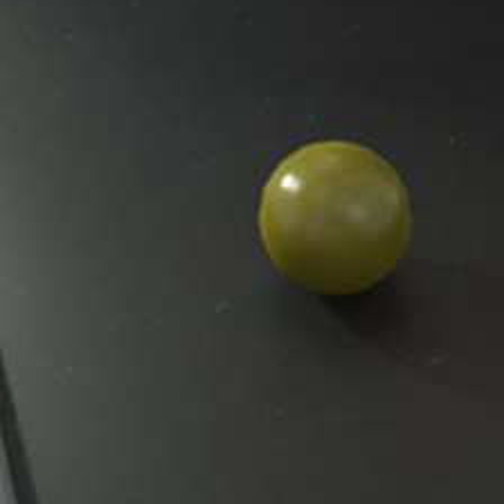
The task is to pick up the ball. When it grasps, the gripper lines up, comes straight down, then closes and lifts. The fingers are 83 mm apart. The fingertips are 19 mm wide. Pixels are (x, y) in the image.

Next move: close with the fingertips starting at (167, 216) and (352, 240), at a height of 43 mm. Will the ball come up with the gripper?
No
